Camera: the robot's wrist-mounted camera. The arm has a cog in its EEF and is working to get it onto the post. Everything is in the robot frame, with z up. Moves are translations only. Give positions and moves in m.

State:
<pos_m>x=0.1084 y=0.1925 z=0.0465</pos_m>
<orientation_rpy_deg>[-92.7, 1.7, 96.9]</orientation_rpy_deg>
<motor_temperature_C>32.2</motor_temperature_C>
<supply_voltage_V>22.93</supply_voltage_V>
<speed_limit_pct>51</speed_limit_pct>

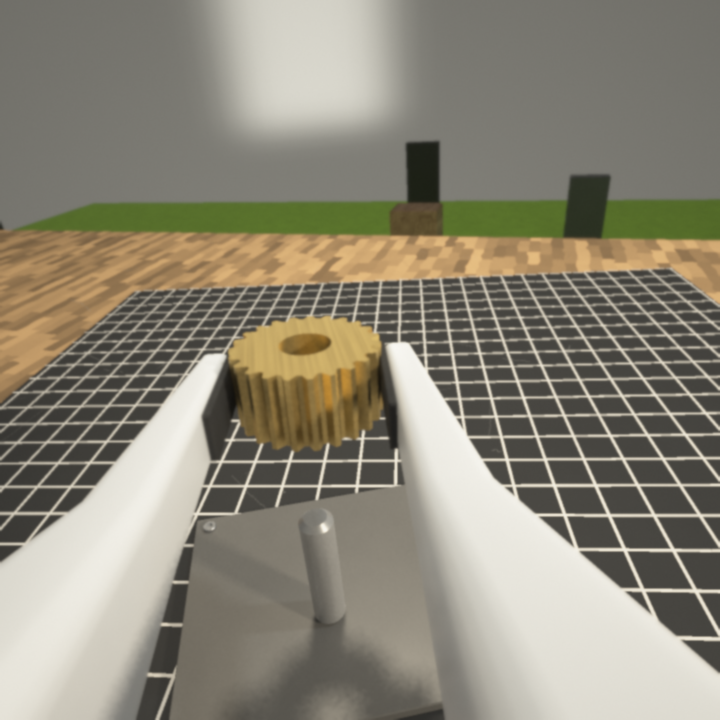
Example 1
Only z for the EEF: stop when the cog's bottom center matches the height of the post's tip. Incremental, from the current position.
x=0.0000 y=0.0000 z=-0.0354
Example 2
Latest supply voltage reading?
22.93 V
